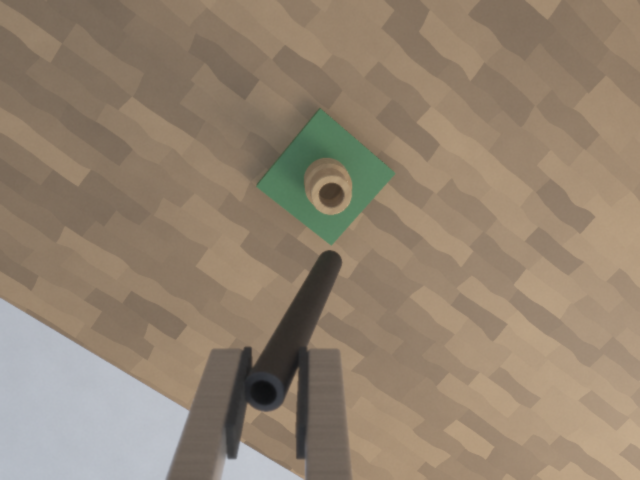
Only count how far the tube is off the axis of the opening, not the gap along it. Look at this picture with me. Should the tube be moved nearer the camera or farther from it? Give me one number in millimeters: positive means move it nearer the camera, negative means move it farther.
+25 mm
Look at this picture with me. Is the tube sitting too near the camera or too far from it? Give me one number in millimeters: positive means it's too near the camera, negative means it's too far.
-25 mm
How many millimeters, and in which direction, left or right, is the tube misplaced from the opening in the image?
8 mm, left
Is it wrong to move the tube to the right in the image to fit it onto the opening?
No
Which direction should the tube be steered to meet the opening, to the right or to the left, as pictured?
It should be steered to the right.
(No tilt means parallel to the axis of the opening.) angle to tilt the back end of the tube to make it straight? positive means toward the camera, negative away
-8°
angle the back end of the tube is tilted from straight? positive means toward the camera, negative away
+8°
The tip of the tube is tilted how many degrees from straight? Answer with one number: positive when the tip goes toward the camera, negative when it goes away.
-8°
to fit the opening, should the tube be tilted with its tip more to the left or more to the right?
left
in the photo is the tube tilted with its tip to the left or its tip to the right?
right
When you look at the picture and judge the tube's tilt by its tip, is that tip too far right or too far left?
The tip is too far right.
